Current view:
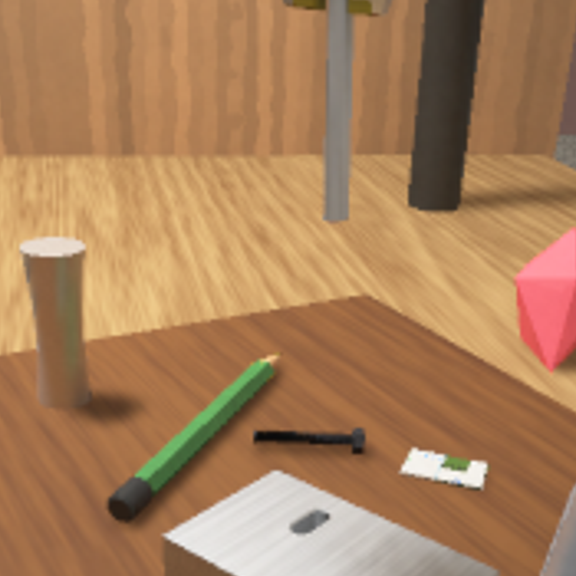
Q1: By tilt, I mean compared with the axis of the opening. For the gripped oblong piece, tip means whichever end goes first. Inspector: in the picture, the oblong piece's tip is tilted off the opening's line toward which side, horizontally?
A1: Right
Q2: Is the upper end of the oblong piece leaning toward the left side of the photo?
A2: Yes
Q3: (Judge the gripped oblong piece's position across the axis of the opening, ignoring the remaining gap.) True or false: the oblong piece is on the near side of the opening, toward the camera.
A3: False
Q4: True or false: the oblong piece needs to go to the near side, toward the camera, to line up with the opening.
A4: True
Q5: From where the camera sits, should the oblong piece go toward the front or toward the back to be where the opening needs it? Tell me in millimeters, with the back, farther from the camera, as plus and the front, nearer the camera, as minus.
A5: -2.7 mm
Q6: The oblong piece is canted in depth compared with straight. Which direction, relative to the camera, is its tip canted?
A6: Toward the camera
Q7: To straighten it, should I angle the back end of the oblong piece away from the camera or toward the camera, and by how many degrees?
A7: Toward the camera, 13 degrees
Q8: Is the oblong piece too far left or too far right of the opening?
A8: right
